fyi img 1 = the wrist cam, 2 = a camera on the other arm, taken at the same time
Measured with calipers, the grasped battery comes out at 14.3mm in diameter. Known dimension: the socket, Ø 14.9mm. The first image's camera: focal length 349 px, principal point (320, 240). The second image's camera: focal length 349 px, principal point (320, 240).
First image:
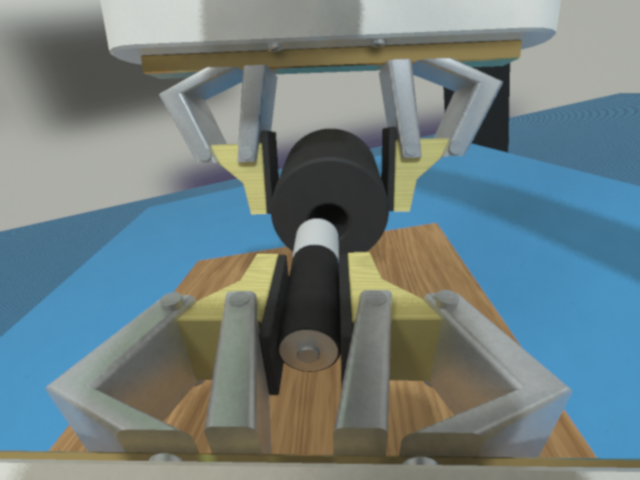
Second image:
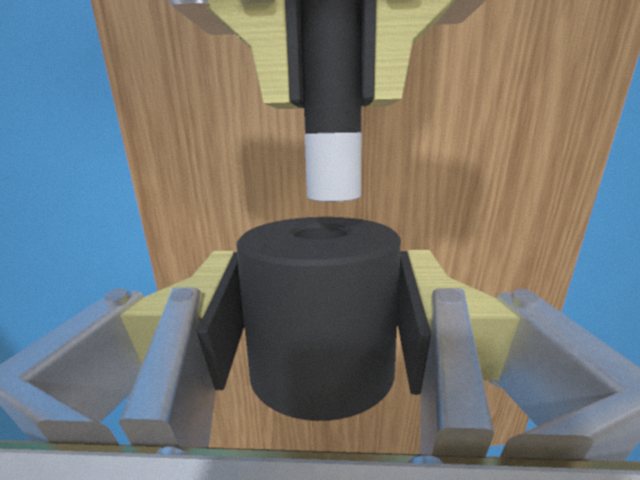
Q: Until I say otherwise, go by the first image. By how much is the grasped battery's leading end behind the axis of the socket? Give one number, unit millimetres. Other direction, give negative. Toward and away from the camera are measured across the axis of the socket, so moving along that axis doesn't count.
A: 1

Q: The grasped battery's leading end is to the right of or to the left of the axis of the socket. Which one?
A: Left

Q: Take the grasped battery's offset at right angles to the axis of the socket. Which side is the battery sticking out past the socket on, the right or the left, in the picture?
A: left

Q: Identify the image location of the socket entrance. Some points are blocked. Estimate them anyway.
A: (328, 223)

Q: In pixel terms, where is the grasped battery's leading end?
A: (317, 236)

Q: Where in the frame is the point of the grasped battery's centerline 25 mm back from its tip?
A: (313, 281)

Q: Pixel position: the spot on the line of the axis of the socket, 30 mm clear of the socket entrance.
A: (327, 272)

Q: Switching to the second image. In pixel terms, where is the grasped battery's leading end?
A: (333, 197)

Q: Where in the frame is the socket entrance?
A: (320, 230)

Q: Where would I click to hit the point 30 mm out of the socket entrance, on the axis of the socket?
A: (317, 114)

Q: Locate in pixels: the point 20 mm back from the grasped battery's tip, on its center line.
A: (332, 118)

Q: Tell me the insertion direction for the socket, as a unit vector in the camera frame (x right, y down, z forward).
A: [0.03, 0.96, 0.28]

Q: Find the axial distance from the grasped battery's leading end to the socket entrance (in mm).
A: 9 mm

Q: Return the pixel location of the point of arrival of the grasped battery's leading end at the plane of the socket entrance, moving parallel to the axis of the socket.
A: (334, 230)

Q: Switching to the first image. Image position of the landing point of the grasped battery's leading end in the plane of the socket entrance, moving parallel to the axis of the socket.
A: (318, 224)

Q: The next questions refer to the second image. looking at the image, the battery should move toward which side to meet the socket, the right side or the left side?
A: the left side
